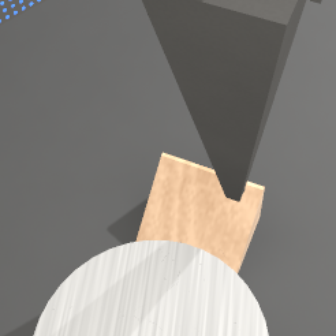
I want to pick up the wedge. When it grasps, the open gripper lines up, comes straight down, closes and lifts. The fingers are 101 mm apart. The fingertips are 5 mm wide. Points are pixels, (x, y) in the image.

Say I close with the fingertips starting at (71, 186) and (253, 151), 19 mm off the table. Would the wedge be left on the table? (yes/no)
yes
